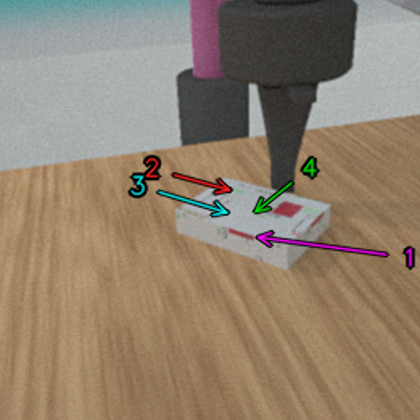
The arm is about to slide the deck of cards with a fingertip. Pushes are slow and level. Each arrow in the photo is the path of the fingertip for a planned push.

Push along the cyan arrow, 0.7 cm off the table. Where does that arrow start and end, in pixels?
From [158, 192] to [226, 212]

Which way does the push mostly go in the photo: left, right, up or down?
right

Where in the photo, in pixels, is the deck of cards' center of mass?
[252, 218]

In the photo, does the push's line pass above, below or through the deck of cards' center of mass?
Through it

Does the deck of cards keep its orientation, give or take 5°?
Yes
